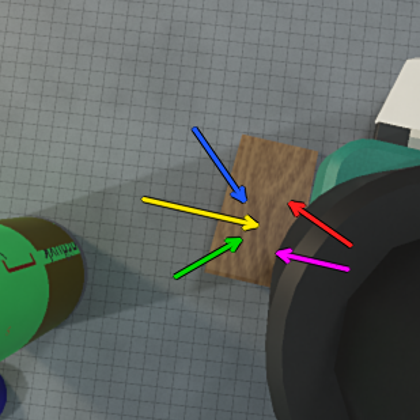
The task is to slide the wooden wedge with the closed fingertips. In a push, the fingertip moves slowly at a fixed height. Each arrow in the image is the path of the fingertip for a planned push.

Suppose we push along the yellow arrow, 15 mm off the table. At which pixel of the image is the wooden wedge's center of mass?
(260, 226)

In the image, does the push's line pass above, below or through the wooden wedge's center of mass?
Through it

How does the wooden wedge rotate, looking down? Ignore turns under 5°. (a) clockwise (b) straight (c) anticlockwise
b
